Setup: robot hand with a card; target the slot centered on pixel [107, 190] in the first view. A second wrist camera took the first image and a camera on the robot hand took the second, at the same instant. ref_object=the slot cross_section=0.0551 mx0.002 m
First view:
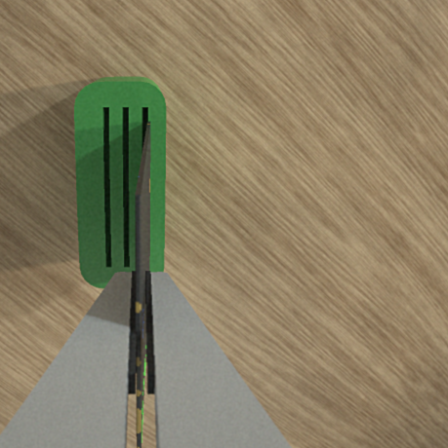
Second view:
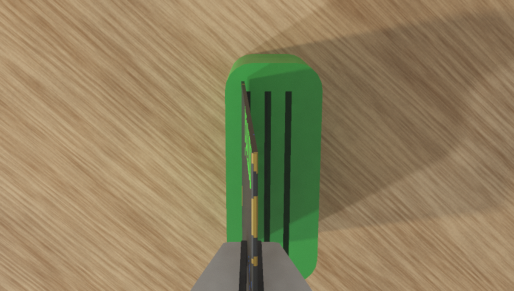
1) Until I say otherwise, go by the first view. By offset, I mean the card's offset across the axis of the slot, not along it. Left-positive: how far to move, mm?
14 mm
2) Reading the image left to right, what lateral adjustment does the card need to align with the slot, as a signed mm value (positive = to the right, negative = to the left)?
-14 mm
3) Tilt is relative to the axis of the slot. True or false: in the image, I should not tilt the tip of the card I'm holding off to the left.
False
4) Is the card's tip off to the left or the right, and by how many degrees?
The right, 2°
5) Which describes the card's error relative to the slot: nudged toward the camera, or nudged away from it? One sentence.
It's nudged away from the camera.
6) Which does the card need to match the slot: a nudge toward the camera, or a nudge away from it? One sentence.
It needs a nudge toward the camera.
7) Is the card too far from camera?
Yes
